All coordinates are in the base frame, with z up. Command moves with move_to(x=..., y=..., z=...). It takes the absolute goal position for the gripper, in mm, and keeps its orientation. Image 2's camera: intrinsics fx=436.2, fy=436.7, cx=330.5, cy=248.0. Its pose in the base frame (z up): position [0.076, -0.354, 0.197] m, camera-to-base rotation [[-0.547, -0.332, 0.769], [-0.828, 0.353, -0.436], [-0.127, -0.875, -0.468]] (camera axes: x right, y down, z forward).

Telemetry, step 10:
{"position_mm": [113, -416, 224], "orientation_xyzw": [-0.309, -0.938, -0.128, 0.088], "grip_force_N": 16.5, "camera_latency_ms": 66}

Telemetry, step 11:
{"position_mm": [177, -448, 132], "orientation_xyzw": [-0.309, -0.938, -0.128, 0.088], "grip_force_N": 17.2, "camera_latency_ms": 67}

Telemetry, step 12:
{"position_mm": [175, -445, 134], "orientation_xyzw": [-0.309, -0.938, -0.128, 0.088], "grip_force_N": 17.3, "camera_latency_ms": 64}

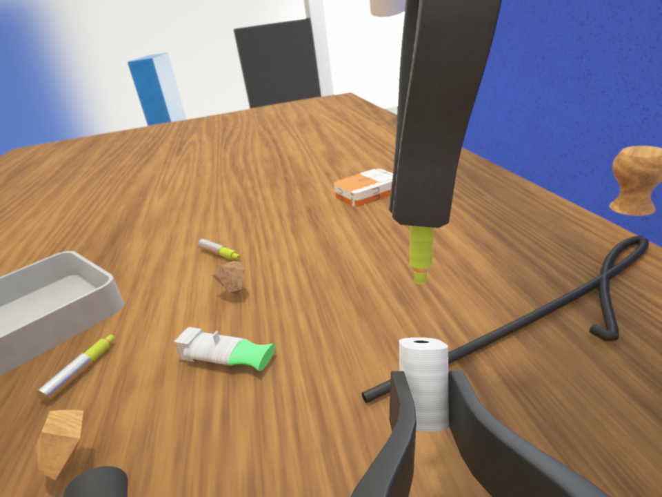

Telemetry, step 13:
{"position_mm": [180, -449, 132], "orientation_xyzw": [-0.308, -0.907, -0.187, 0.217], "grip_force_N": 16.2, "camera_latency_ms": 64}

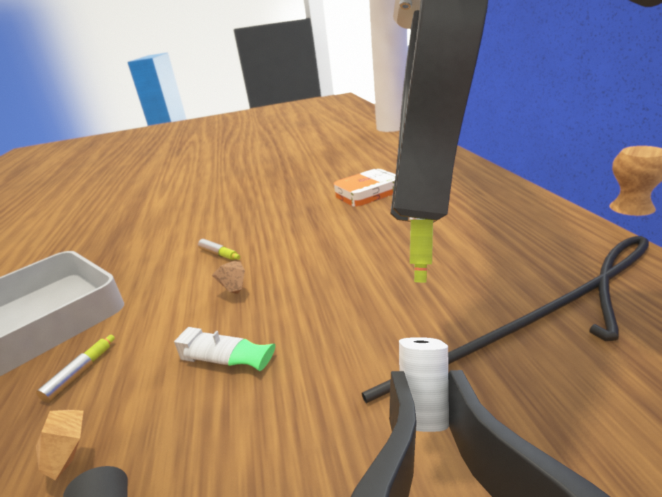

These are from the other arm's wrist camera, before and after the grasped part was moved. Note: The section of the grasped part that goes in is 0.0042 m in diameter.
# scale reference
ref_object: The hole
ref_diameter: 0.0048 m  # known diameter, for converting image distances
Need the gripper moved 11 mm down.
move_to(x=180, y=-449, z=121)
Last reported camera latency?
64 ms
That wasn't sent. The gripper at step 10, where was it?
[113, -416, 224]
